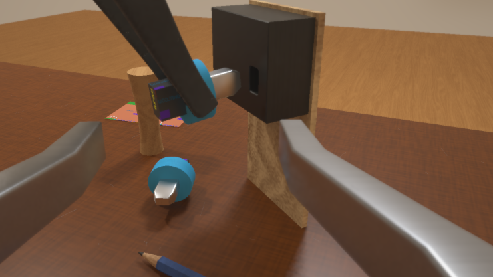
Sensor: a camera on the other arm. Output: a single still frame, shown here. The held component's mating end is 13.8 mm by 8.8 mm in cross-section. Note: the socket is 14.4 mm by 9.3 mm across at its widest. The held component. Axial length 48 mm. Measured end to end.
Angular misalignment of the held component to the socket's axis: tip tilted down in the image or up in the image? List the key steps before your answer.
Tip at (237,78)
30 mm back along its center line: (187,93)
If it were straight, that would be at (186,87)
The difference has a component of 5.8 px down in the image
At about 1.96 px/mm, that's 5.8 / 1.96 = 3.0 mm
Its back end leans asin(3.0 / 30) = 6° that way, so its tip points up in the image
Answer: Up
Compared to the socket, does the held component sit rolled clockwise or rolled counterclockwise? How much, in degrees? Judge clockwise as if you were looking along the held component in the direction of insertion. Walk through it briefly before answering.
Across its tip, its midline runs from (237,71) to (238,86)
Matched to the socket, that would run from (237,71) to (238,86)
So it's rolled about 0°
Answer: 0 degrees
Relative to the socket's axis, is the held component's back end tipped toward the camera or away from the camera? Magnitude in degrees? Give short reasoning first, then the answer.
If it were straight, the held component would be seen about 63° from end-on
It's seen about 64° from end-on
Its back end leans 64 - 63 = 1° away from the camera, so its tip points toward the camera
Answer: Away, 1 degree
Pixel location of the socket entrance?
(253,80)
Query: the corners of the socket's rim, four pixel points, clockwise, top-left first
(249,65), (258,69), (257,95), (249,90)
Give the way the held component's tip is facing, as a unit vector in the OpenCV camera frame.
[0.87, -0.29, 0.40]
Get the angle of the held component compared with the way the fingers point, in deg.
66 degrees
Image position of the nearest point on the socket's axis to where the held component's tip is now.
(241,82)
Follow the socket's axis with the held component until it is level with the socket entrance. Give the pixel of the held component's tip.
(249,76)
